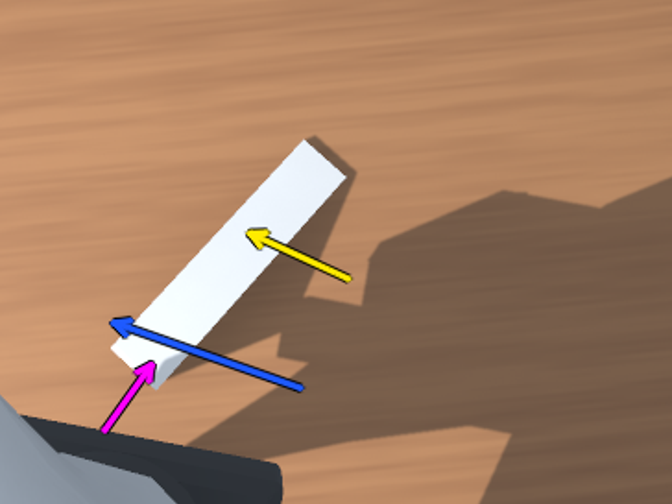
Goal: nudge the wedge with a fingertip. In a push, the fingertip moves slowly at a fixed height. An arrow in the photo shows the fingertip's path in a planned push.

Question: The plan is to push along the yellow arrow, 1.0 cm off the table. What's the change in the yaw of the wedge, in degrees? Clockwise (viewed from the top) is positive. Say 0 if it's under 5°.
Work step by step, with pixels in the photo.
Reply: The push goes from (348, 278) to (250, 233).
In the photo, it goes mostly left.
The center of mass is at (208, 287).
The push's line passes above the center of mass.
Pushing left, above the center of mass, turns it counterclockwise.
Answer: -21
